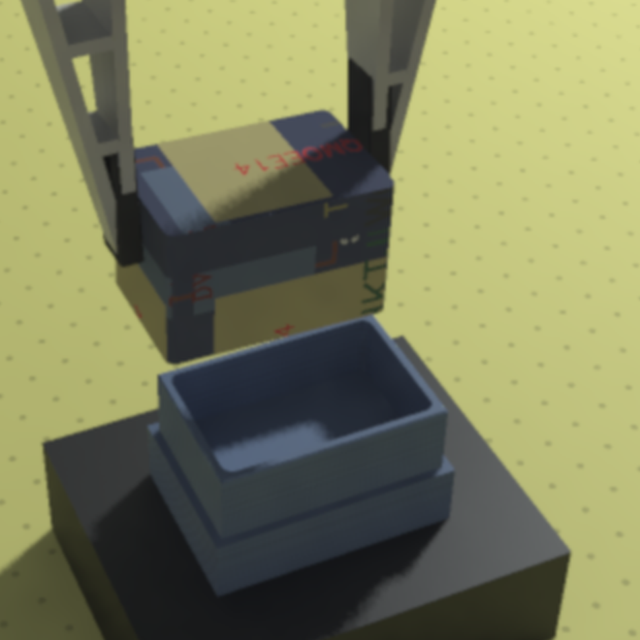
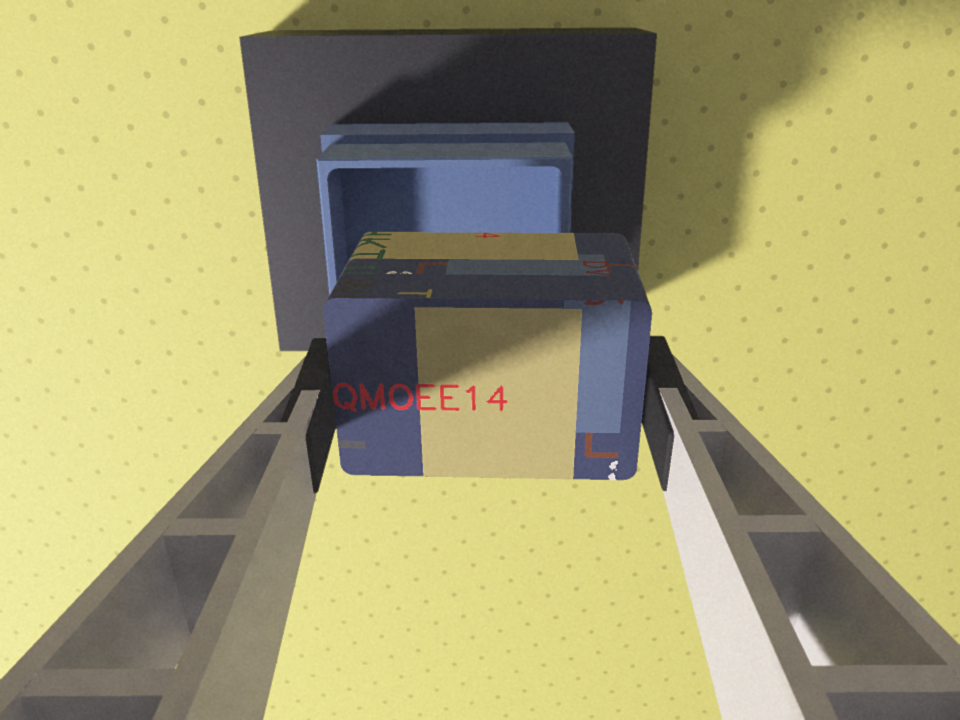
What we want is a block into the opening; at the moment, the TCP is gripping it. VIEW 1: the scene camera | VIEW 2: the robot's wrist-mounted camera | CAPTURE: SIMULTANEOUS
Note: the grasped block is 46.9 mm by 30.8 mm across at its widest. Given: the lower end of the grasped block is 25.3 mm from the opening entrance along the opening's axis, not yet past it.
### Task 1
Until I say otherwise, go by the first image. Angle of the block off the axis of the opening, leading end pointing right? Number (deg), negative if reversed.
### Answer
-1
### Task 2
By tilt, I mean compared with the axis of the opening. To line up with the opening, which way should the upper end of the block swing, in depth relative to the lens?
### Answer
Toward the lens
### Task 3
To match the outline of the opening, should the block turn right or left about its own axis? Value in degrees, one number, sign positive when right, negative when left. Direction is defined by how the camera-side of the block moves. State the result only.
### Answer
0
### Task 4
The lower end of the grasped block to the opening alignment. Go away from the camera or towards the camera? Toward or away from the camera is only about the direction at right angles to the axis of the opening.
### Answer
Towards
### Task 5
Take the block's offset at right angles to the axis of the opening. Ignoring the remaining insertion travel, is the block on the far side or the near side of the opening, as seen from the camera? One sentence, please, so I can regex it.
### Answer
It is on the far side.
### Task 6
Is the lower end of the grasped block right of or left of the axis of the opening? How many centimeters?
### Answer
1.1 cm left
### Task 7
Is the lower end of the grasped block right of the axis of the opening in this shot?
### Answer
No
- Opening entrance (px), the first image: (300, 391)
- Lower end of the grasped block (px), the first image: (248, 294)
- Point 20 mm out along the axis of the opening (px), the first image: (302, 319)
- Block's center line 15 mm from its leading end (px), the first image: (250, 233)
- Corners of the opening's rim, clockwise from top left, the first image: (167, 376), (367, 317), (436, 407), (225, 473)
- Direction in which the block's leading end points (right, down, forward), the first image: [-0.02, 0.80, 0.60]
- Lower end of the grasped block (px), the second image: (493, 313)
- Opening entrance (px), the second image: (446, 243)
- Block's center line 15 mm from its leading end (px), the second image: (490, 349)
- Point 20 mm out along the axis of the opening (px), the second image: (442, 274)
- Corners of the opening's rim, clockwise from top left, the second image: (326, 168), (563, 166), (558, 312), (339, 314)
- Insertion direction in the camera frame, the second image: [0.00, -0.43, 0.90]
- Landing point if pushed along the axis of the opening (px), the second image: (491, 269)
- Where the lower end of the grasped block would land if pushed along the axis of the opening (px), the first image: (248, 387)
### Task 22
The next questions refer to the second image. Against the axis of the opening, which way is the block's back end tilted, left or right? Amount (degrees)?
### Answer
2° left
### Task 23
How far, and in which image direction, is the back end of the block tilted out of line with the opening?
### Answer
2° to the left
